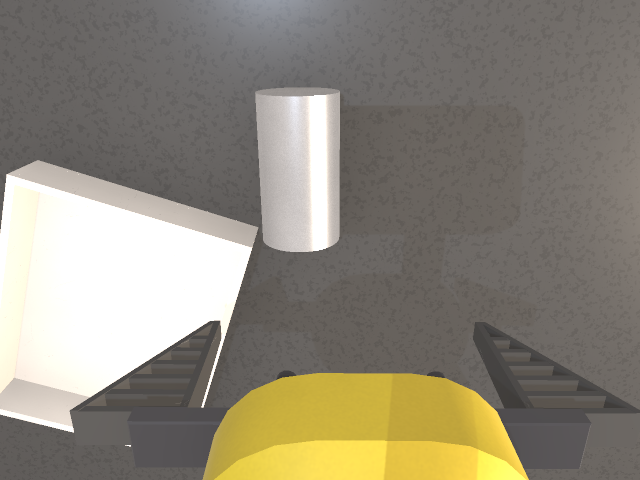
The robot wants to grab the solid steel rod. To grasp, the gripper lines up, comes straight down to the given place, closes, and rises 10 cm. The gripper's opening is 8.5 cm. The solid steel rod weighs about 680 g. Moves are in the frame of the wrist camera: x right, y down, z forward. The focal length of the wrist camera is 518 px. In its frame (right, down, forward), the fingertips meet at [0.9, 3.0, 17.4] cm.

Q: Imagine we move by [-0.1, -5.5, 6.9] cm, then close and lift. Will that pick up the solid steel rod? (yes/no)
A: no

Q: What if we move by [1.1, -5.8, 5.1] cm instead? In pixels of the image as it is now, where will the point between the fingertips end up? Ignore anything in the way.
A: [366, 175]

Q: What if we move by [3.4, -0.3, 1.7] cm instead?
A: [437, 312]

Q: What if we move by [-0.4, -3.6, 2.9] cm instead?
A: [332, 225]

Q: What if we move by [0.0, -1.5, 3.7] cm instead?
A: [342, 278]

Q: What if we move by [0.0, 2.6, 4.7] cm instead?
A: [341, 372]

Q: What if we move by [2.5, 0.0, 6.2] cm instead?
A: [396, 306]

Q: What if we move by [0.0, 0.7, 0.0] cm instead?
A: [346, 351]

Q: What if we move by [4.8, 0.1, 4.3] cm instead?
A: [456, 314]
